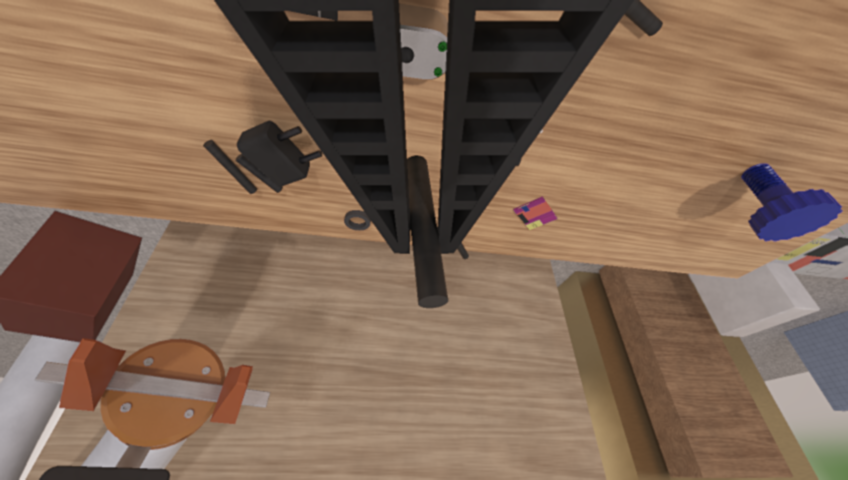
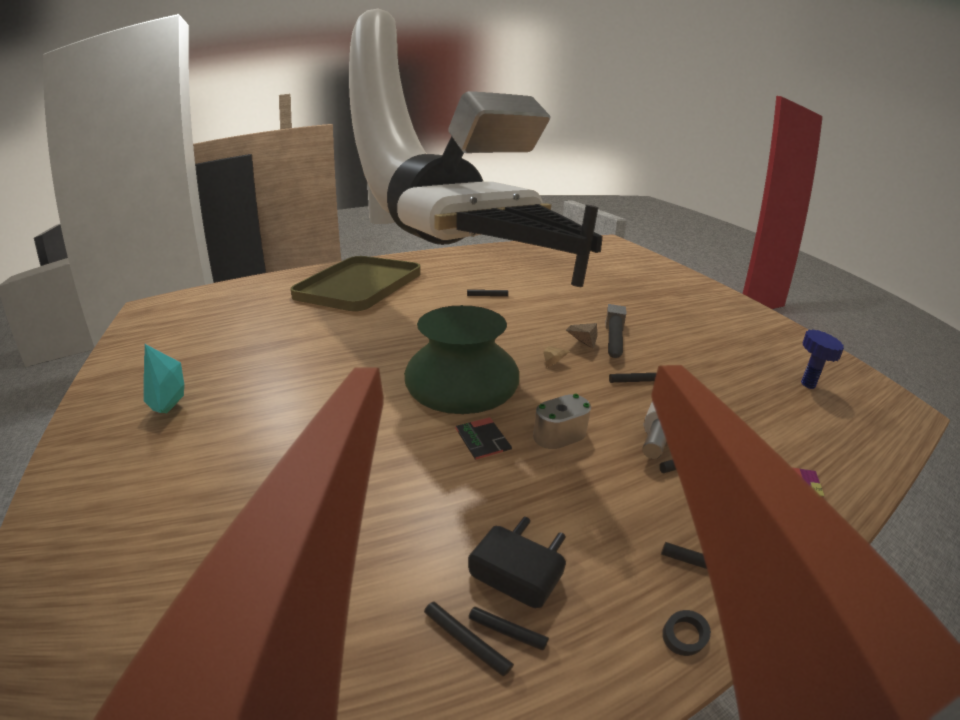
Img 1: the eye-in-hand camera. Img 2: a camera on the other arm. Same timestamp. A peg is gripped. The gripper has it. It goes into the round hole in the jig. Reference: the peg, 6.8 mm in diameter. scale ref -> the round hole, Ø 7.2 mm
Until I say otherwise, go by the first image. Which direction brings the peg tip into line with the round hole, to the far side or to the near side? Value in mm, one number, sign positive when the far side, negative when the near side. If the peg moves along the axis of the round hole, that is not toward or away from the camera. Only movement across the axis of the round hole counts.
5.8
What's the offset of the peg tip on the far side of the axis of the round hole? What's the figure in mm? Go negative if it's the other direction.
-5.8
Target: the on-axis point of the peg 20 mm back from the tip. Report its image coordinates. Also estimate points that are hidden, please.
(422, 217)
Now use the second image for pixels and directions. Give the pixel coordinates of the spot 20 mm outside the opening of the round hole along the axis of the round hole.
(565, 379)
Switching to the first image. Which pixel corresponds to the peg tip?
(415, 164)
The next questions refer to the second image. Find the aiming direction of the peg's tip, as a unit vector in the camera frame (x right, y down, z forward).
[-0.12, 0.88, 0.46]
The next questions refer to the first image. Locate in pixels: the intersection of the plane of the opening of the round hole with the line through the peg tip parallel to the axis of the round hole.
(418, 41)
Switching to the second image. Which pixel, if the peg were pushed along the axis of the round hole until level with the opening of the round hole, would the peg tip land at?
(562, 400)
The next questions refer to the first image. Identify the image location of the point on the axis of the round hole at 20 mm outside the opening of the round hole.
(404, 79)
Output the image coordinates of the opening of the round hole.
(406, 55)
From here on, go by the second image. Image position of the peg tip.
(577, 285)
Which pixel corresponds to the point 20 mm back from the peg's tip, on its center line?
(584, 249)
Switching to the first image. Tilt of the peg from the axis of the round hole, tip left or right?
left
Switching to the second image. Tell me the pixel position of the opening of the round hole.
(561, 407)
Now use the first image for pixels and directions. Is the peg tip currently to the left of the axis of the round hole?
no
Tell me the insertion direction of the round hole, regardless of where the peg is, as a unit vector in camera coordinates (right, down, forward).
[0.00, -0.82, 0.58]
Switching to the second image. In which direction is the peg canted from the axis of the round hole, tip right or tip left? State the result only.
left
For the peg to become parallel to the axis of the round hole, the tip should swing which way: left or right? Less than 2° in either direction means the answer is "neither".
right
